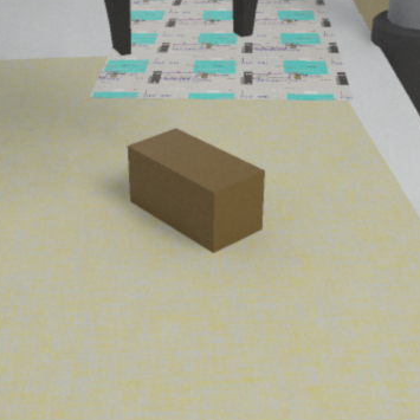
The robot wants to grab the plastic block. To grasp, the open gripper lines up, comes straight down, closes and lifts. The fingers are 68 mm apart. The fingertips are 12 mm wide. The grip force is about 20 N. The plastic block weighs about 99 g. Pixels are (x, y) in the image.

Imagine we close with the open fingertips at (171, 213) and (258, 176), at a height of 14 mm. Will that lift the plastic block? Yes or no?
Yes
